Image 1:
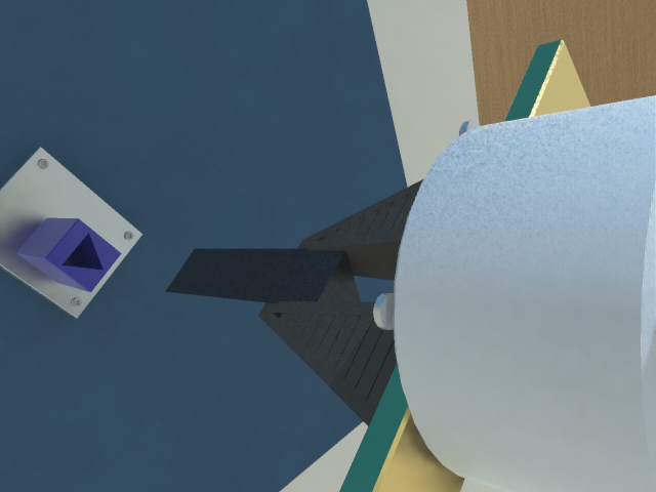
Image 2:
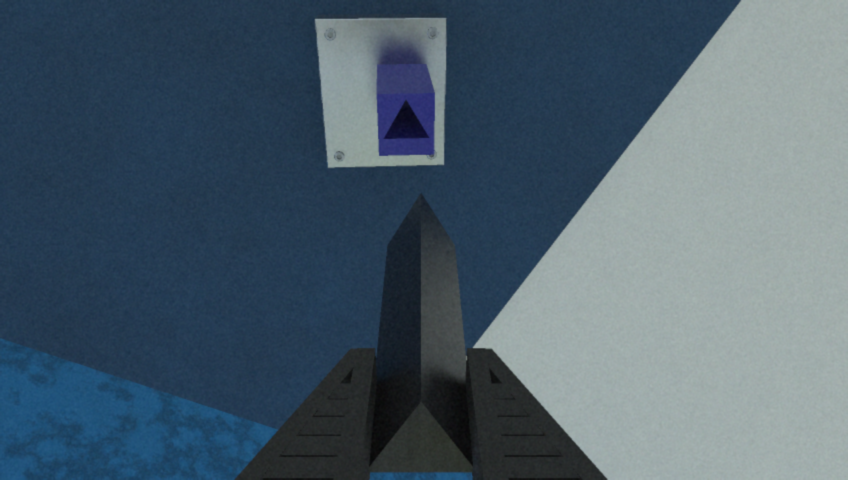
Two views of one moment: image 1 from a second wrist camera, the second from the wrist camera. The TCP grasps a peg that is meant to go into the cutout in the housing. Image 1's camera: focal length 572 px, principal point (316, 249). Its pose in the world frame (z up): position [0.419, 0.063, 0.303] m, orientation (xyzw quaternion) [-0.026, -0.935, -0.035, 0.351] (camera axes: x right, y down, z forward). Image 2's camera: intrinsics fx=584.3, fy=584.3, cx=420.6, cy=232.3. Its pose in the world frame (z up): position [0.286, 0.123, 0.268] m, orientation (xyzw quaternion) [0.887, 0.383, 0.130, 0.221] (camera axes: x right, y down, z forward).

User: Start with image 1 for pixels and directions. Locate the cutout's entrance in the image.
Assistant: (85, 255)

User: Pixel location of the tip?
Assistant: (190, 278)

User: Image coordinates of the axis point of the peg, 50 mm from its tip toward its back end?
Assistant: (306, 287)

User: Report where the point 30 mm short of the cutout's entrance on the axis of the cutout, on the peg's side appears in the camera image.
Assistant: (115, 260)

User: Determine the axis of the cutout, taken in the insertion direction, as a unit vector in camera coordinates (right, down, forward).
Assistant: [-0.66, -0.05, 0.75]

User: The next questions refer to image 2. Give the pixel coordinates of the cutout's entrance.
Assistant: (406, 125)

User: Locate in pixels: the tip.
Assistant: (421, 228)

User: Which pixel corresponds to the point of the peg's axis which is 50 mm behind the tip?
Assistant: (421, 389)

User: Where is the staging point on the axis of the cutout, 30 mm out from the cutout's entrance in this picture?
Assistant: (410, 158)

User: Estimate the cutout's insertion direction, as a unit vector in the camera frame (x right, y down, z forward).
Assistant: [-0.06, -0.49, 0.87]

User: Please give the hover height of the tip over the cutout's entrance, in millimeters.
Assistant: 79.4 mm

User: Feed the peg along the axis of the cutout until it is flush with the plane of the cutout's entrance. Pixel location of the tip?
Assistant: (406, 115)

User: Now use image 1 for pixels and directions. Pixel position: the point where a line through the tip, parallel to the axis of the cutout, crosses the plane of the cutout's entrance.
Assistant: (91, 261)

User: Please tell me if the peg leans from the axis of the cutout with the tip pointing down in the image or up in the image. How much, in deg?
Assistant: Down, 3 deg

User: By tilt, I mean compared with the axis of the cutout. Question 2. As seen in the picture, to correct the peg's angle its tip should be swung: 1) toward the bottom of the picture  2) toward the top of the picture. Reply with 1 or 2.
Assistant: 2

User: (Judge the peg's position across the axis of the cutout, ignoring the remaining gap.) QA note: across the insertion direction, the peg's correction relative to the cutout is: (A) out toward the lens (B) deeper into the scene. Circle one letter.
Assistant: A

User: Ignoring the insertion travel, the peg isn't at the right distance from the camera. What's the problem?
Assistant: It's too far from the camera.

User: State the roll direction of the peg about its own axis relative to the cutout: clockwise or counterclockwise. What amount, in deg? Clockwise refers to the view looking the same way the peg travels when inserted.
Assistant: 0 deg

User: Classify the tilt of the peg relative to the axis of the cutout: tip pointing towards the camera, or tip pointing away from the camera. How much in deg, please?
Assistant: Towards, 2 deg

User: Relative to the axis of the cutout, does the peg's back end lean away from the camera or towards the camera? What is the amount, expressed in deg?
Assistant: Away, 2 deg

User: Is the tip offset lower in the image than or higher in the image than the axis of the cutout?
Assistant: Lower

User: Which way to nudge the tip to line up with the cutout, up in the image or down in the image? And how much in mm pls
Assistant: Up, 1.8 mm

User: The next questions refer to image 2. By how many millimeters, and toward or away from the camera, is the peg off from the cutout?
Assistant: 3.5 mm toward the camera.

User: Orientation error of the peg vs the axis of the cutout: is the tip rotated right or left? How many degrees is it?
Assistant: Right, 4 deg

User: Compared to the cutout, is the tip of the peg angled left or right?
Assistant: Right.
